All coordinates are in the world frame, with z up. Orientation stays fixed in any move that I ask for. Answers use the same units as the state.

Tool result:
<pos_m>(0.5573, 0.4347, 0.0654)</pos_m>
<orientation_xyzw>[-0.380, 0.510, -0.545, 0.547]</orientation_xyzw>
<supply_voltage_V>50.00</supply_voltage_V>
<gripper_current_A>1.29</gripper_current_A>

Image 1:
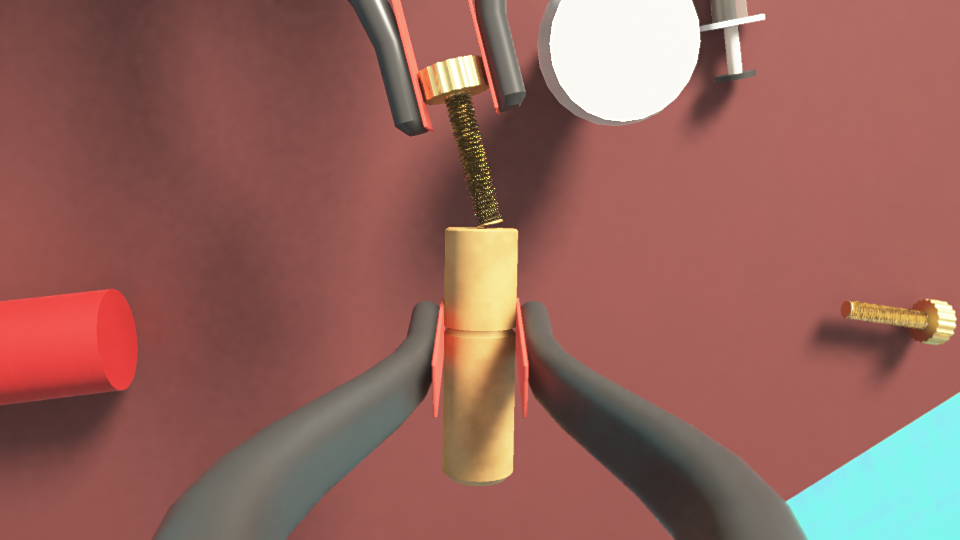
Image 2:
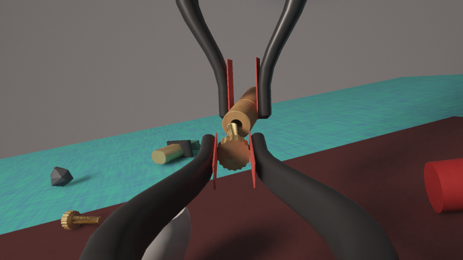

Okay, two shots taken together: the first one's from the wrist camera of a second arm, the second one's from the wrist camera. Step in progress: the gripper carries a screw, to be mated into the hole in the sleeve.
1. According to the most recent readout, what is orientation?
[-0.380, 0.510, -0.545, 0.547]
